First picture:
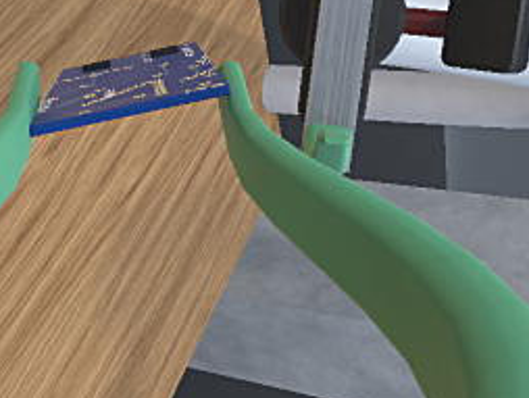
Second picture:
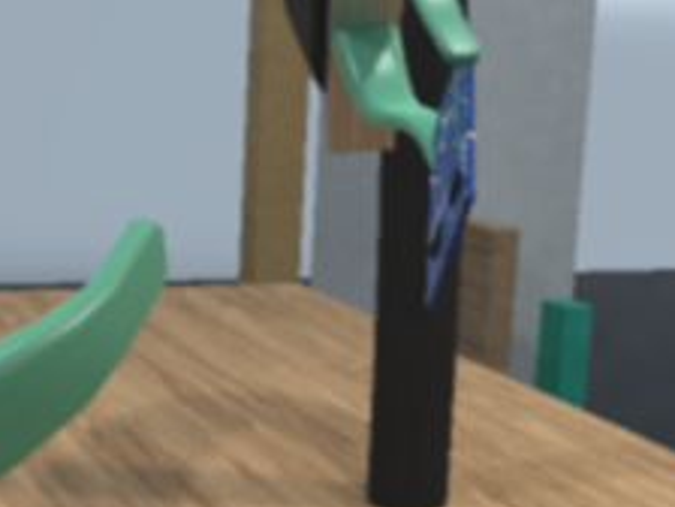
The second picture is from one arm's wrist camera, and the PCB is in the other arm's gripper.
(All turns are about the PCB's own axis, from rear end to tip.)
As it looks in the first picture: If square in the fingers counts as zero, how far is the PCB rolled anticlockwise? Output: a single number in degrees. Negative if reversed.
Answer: 12
